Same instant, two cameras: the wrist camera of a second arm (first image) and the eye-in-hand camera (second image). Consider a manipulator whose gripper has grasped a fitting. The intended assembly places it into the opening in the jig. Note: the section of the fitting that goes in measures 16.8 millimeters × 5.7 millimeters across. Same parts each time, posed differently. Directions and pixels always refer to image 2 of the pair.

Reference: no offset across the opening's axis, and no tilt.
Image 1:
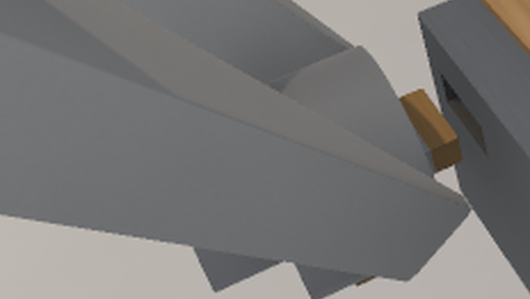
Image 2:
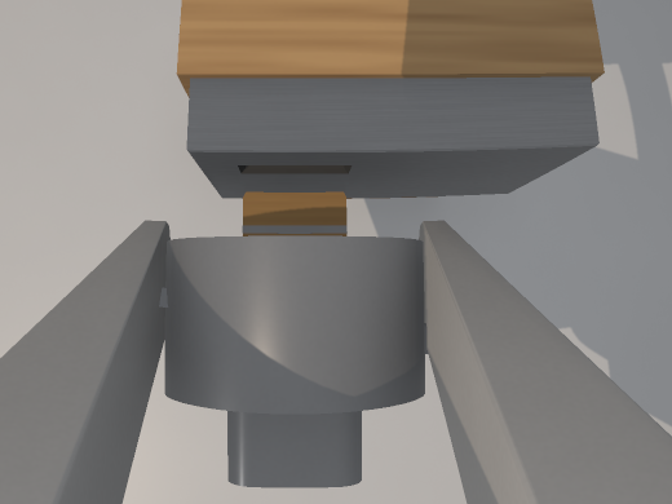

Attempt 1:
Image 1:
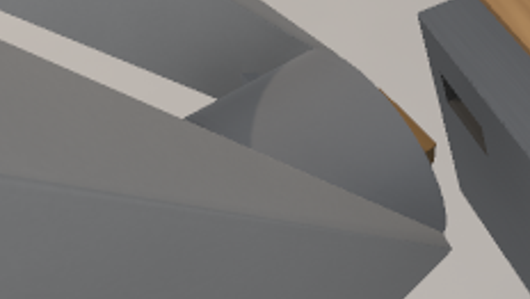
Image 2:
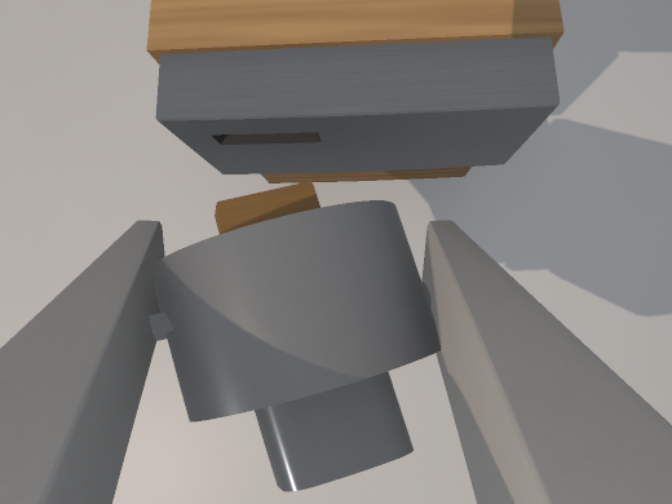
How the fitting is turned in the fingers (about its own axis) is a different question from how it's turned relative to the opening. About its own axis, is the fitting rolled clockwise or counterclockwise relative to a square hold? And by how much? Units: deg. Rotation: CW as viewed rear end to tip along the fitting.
8.8° clockwise
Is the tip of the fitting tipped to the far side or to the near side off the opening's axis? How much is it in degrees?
7.4° to the far side
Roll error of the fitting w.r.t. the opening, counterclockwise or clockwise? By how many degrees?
16.7° clockwise
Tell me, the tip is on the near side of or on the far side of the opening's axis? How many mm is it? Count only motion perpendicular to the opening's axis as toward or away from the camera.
3 mm to the near side
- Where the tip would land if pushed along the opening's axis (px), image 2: [263, 134]

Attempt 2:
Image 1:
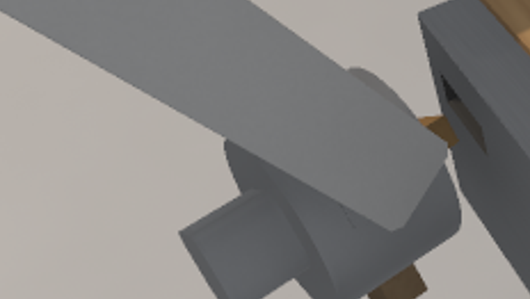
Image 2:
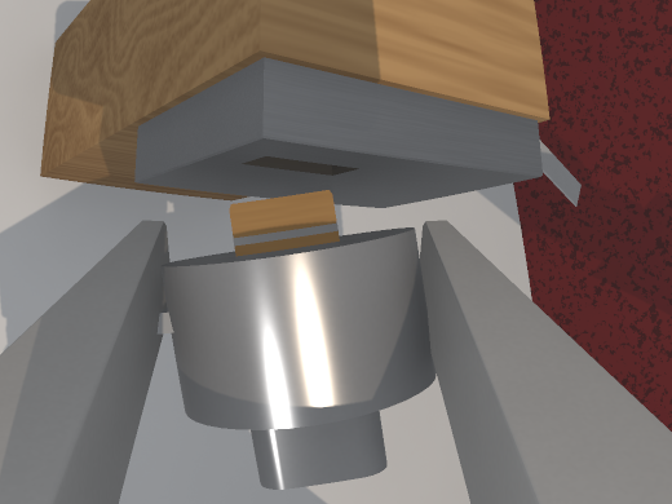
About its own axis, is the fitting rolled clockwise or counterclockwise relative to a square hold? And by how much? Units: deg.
0.5° clockwise
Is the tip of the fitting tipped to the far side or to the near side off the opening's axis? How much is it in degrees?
7.0° to the near side
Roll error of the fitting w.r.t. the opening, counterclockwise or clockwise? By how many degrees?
34.4° counterclockwise
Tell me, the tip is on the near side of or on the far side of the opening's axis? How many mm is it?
1 mm to the far side
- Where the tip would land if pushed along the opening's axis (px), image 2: [280, 167]

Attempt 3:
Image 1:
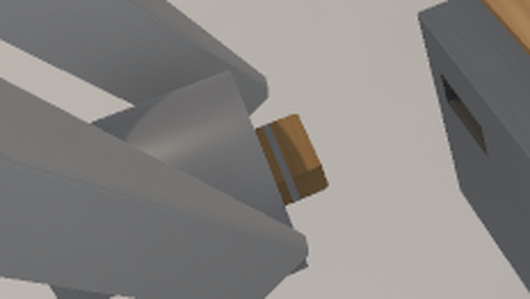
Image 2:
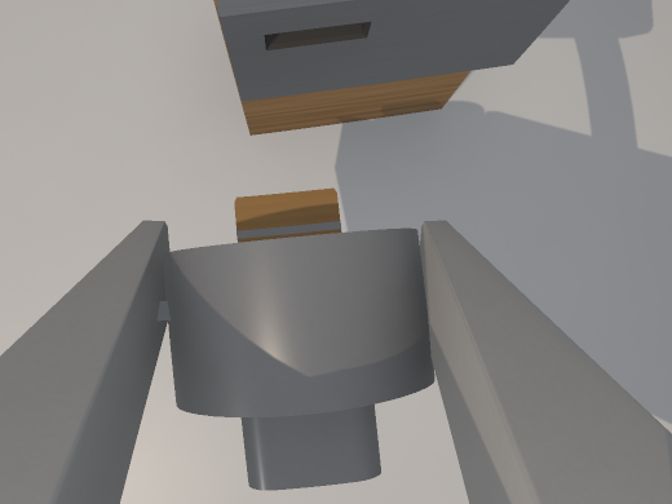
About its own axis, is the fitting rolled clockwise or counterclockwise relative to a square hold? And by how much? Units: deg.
0.0°
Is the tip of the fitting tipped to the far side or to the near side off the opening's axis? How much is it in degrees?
0.1° to the far side
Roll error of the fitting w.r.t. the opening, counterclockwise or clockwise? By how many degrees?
0.0°
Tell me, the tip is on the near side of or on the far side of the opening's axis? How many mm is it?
1 mm to the far side
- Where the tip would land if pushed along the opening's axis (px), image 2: [265, 45]

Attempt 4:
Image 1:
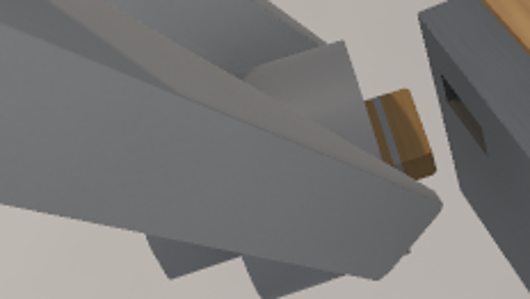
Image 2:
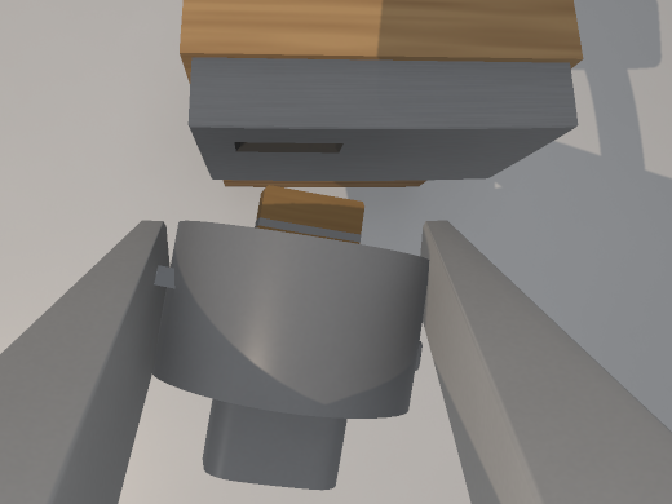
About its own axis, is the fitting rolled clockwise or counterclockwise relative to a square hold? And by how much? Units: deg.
9.5° clockwise
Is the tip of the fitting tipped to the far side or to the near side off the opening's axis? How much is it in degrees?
0.3° to the far side
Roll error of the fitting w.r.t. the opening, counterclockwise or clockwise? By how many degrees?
6.9° clockwise
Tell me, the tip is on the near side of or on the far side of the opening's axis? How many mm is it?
4 mm to the near side
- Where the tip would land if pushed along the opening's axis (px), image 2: [312, 142]

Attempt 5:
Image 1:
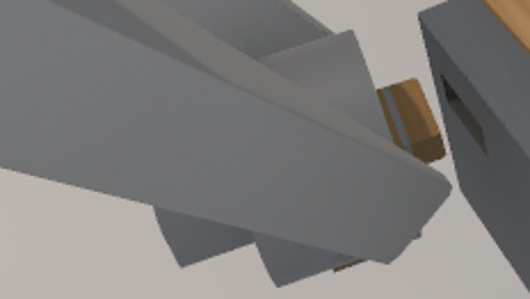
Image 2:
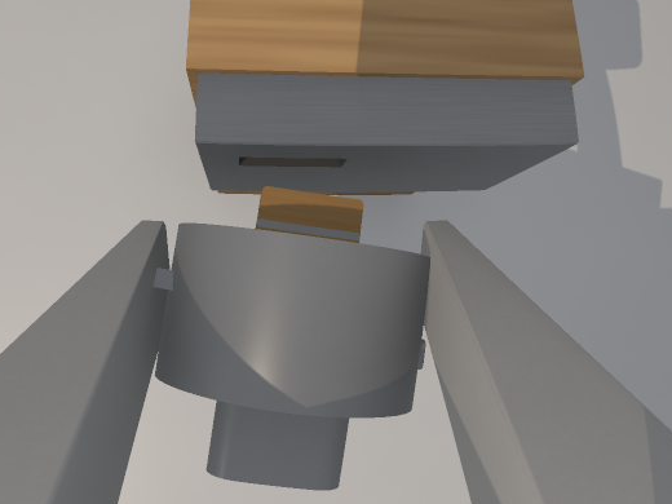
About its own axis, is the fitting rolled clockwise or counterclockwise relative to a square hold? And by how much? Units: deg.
5.0° clockwise
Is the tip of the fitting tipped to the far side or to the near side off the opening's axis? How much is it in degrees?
0.2° to the far side
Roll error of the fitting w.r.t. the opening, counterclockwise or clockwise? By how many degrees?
0.9° clockwise
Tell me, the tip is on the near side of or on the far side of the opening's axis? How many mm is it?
5 mm to the near side
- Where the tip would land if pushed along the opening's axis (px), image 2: [311, 156]
